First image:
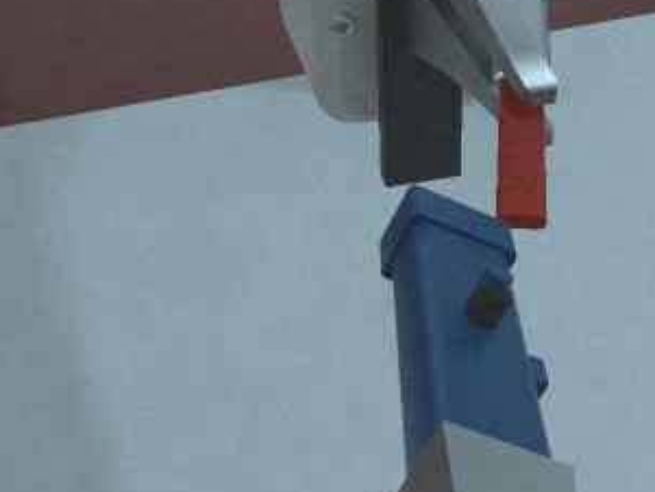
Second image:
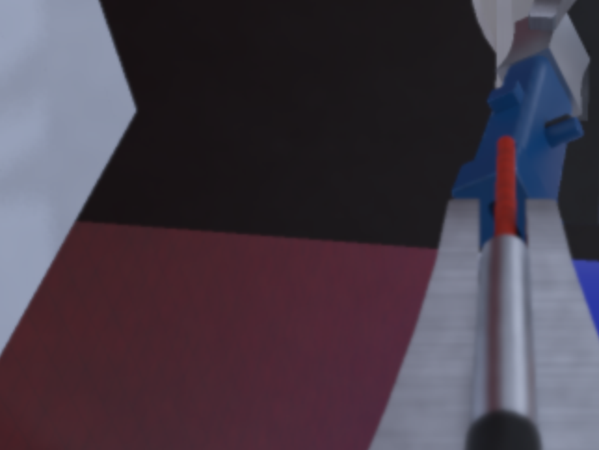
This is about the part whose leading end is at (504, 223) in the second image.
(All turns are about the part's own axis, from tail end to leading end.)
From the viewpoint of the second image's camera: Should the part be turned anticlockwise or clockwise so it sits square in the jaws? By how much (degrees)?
26.3 degrees clockwise
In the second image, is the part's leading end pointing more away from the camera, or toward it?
toward
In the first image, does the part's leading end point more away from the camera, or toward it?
away
